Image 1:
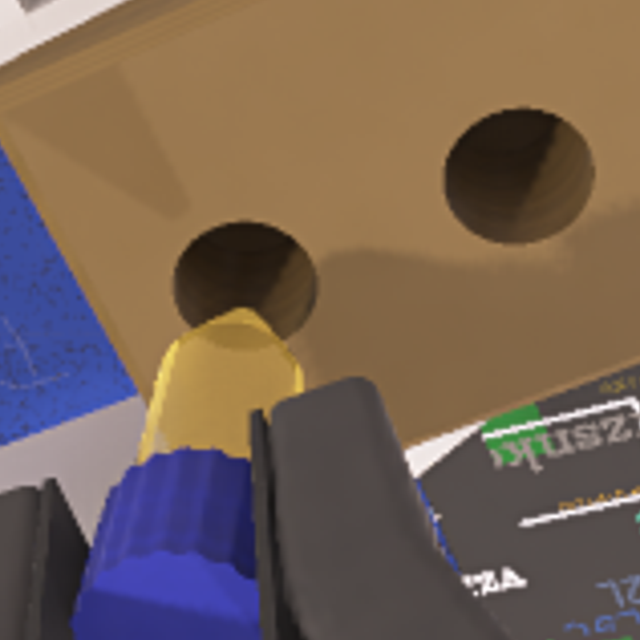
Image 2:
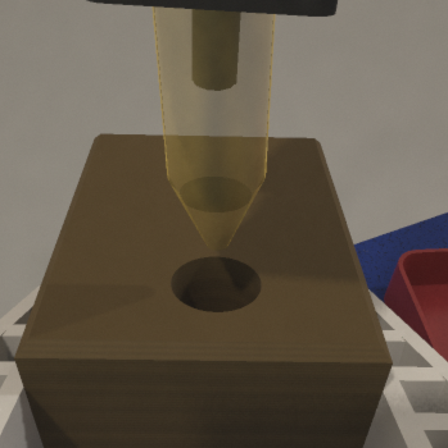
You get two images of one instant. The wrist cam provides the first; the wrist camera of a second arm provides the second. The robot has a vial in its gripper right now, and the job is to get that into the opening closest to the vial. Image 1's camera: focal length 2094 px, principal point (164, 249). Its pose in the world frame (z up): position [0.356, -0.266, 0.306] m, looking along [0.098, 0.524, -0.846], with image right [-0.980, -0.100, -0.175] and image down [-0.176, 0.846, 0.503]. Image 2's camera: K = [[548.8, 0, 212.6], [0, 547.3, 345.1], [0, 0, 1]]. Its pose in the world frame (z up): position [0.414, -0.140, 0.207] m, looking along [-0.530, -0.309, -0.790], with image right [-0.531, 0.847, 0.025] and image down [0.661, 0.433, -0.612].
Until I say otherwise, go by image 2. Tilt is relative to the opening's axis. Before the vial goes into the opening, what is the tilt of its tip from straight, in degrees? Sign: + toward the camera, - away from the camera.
-4.1°
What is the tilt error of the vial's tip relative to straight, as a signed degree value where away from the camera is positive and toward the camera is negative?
+4.1°
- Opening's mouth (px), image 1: (244, 286)
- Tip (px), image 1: (243, 323)
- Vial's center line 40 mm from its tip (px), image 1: (187, 603)
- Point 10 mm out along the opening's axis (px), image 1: (243, 343)
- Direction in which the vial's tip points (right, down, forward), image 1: [0.13, -0.44, 0.89]
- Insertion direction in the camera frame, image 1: [0.05, -0.45, 0.89]
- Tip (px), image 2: (217, 243)
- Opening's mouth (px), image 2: (216, 282)
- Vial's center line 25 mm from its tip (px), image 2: (214, 41)
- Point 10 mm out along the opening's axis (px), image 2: (218, 221)
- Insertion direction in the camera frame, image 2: [-0.02, 0.72, 0.69]
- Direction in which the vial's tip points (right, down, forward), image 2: [0.02, 0.67, 0.74]
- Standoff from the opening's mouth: 6.6 mm
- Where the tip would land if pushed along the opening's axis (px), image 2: (216, 282)
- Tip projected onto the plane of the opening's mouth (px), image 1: (244, 287)
